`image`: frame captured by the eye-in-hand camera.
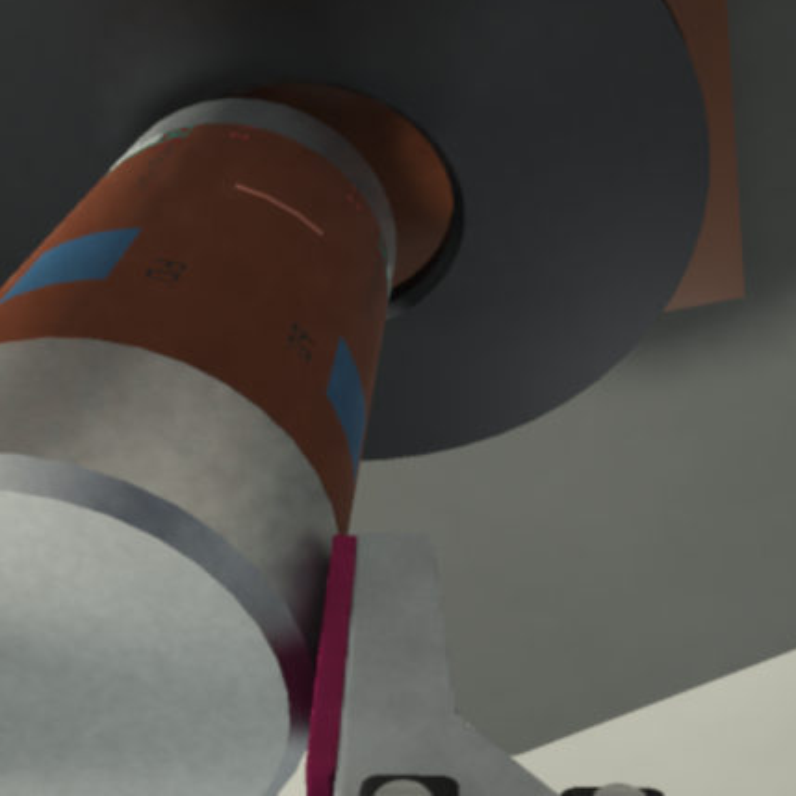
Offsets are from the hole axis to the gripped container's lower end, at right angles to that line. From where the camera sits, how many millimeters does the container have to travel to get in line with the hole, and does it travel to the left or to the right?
8.6 mm, to the right
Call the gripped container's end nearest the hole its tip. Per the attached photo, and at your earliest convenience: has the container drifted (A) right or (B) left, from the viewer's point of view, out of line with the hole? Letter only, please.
B
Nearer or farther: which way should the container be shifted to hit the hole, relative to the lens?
Farther
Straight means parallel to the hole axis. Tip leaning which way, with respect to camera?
Away from the camera.
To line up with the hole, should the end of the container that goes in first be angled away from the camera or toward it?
toward
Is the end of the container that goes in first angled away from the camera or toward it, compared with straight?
away
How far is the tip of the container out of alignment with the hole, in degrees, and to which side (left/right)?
6 degrees, right
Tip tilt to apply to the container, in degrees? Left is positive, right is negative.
+6°
